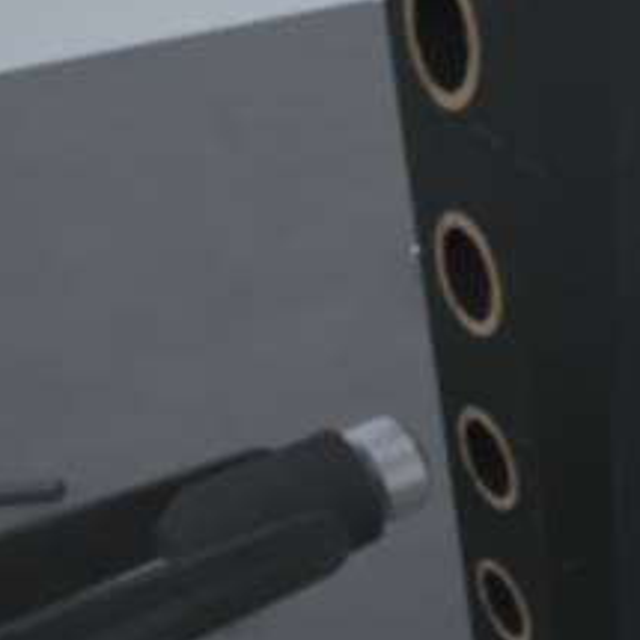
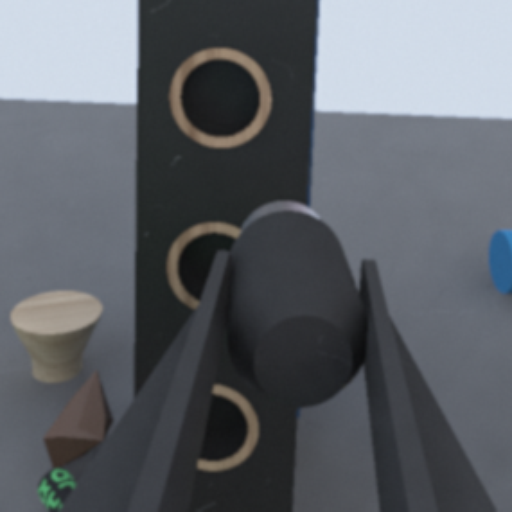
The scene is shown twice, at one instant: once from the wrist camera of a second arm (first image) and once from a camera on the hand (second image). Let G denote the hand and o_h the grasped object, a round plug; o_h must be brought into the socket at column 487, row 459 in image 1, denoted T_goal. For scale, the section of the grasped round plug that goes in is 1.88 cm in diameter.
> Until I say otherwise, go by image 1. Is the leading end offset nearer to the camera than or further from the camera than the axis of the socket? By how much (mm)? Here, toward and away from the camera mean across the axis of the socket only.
nearer, 25.0 mm
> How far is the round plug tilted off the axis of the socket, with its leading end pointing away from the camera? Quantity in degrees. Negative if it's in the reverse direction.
5
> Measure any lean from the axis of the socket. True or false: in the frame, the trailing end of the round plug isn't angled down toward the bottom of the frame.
False
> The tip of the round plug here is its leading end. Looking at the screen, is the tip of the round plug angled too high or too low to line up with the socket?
Too high
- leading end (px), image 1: (411, 457)
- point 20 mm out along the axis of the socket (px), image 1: (409, 491)
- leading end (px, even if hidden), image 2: (282, 239)
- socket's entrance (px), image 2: (215, 269)
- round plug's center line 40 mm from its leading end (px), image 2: (298, 333)
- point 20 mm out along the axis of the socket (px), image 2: (204, 307)
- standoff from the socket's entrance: 25.7 mm
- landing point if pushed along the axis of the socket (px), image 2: (286, 198)
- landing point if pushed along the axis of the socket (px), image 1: (522, 413)
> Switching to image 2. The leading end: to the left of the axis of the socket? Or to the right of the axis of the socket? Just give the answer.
right
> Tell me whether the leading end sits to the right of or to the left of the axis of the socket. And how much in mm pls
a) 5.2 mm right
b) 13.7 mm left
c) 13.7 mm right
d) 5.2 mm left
c
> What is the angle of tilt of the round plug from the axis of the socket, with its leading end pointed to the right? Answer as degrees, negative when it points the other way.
-6
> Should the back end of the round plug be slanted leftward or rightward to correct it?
It should be slanted leftward.
